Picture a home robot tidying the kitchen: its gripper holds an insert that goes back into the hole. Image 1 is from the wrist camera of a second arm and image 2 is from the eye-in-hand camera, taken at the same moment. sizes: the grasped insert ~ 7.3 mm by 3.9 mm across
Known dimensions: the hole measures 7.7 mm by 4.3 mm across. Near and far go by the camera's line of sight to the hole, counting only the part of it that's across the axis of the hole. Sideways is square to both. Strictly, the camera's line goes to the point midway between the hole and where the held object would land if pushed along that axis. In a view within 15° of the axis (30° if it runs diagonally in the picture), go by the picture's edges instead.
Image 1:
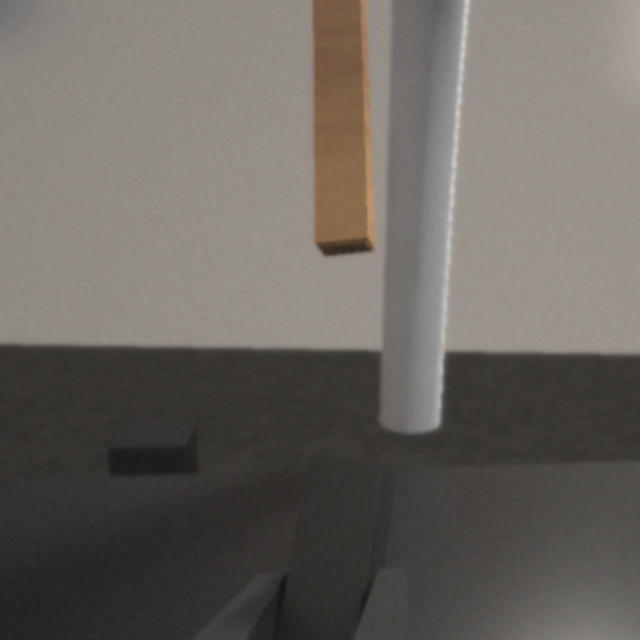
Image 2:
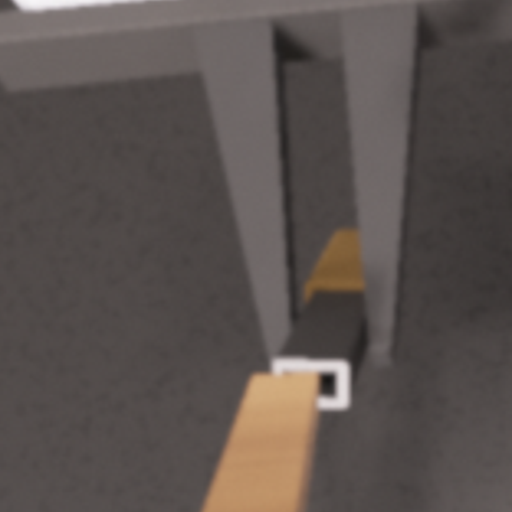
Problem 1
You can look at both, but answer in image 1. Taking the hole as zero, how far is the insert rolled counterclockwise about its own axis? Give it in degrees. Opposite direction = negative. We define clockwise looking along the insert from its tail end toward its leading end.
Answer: 5
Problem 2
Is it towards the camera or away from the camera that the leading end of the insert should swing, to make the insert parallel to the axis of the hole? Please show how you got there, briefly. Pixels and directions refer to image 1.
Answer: Leading end at x=345, y=249
30 mm back along its center line: x=341, y=70
If it were straight, that would be at x=376, y=89
The difference has a component of 13.4 px towards the camera
At about 4.87 px/mm, that's 13.4 / 4.87 = 2.8 mm
Its tail end leans asin(2.8 / 30) = 5° that way, so its leading end points away from the camera
So: towards
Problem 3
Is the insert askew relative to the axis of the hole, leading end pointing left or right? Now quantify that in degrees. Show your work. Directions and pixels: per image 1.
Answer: Leading end at x=345, y=249
30 mm back along its center line: x=341, y=70
If it were straight, that would be at x=376, y=89
The difference has a component of 37.0 px left
At about 6.79 px/mm, that's 37.0 / 6.79 = 5.4 mm
Its tail end leans asin(5.4 / 30) = 10° that way, so its leading end points right
So: 10° right
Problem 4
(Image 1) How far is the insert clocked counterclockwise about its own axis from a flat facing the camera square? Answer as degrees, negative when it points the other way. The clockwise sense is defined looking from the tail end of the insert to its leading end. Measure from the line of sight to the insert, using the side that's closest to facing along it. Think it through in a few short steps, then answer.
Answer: Across its leading end, its midline runs from x=322, y=252 to x=368, y=247
Square to the camera, that would run from x=321, y=249 to x=368, y=250
So it's rolled about 15° clockwise
So: -15
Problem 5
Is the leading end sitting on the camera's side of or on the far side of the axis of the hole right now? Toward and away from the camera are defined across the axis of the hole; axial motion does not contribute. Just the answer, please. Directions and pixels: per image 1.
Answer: camera's side
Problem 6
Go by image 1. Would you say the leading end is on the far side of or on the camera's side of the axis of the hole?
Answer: camera's side
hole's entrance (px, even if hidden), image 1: x=354, y=466
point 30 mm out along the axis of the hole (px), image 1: x=385, y=278
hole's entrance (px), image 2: x=310, y=384
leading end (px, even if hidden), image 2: x=286, y=388
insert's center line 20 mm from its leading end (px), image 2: x=275, y=435
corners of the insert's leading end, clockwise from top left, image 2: x=258, y=378, x=313, y=374, x=314, y=398, x=259, y=403
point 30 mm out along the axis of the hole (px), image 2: x=265, y=483
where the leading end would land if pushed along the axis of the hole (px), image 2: x=325, y=310
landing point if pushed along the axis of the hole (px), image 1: x=308, y=439
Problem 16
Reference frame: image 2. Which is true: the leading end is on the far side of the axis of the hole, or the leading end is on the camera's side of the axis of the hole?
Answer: camera's side
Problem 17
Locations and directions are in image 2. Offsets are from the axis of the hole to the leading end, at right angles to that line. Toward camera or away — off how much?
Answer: 11.0 mm toward the camera.
